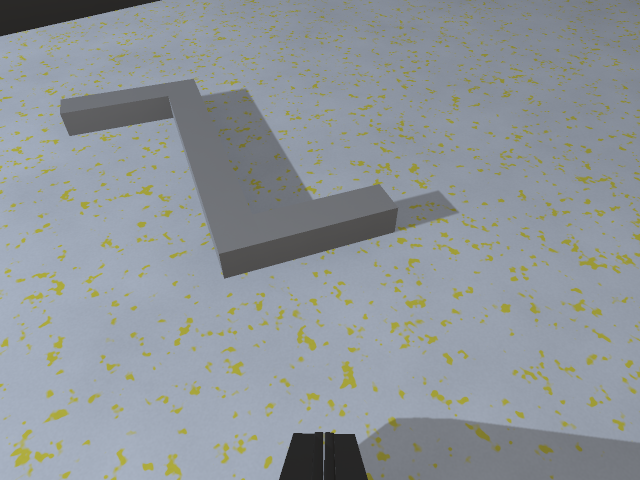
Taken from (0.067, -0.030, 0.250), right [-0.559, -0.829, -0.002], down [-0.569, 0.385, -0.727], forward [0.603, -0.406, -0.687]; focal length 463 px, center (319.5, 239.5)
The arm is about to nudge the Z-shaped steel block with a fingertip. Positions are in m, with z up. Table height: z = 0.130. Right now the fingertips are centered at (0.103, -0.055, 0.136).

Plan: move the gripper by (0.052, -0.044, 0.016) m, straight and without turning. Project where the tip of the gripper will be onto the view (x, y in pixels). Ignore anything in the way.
(344, 223)

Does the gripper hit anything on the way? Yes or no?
No

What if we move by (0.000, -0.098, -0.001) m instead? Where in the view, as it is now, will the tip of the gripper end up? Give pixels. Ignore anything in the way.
(571, 289)
